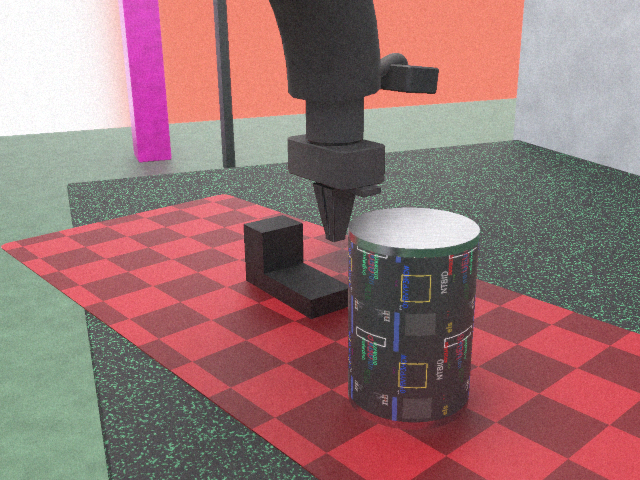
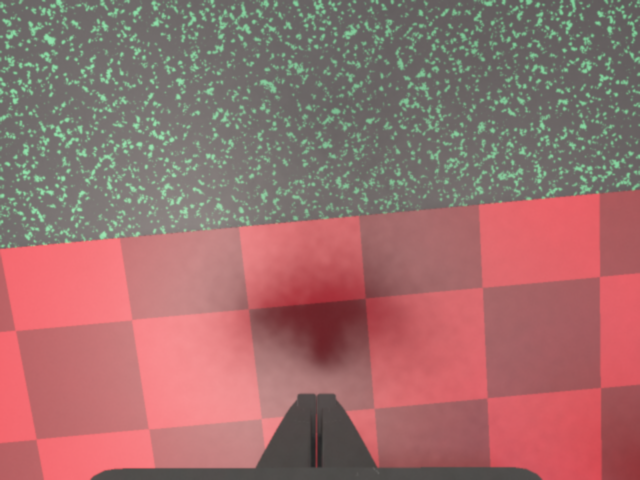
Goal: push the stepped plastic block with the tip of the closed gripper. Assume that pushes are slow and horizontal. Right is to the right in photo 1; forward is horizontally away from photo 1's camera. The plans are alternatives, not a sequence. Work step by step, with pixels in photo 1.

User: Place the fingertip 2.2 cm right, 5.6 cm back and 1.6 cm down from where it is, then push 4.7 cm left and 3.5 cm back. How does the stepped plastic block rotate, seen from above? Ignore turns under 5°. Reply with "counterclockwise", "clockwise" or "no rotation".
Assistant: Center of mass: (287, 266)
Path: (362, 278) to (305, 296)
Looking along the push, its line passes 3.8 cm left of the center of mass.
Pushing on the left turns it clockwise.
Answer: clockwise

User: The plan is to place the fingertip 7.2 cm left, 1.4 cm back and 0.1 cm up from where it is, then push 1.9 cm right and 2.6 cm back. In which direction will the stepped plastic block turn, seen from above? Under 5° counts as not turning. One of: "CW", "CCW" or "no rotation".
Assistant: Center of mass: (287, 266)
Path: (255, 244) to (274, 254)
The line of the push goes through the center of mass.
That leaves almost no lever to turn it.
Answer: no rotation

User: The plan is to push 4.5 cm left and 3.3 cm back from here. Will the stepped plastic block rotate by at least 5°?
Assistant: Center of mass: (287, 266)
Path: (335, 239) to (284, 252)
Looking along the push, its line passes 2.0 cm right of the center of mass.
Pushing on the right turns it counterclockwise.
Answer: Yes

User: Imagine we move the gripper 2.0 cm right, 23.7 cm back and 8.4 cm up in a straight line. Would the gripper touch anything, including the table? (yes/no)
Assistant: Path of the gripper's tip: (335, 239) to (379, 237)
Height above the table: 2.4 cm to 10.8 cm
After 19.7 cm, a finger hits the can at (368, 212).
Answer: yes

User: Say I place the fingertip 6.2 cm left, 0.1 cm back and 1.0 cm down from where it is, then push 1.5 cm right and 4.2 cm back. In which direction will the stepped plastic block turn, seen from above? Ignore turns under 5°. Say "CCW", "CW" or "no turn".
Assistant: Center of mass: (287, 266)
Path: (268, 251) to (281, 267)
Looking along the push, its line passes 0.1 cm right of the center of mass.
That leaves almost no lever to turn it.
Answer: no turn
